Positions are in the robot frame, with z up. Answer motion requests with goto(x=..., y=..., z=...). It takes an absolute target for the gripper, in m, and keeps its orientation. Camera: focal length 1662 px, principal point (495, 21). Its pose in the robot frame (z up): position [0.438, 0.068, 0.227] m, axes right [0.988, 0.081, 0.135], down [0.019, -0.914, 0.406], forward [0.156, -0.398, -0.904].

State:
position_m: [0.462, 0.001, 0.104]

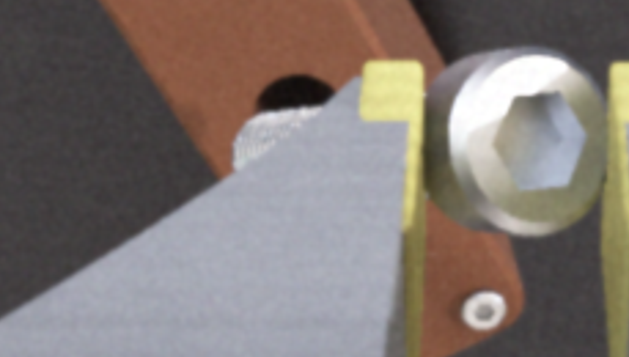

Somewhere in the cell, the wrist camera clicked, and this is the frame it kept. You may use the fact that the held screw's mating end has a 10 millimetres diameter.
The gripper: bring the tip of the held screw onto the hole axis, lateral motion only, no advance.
goto(x=0.465, y=0.001, z=0.104)
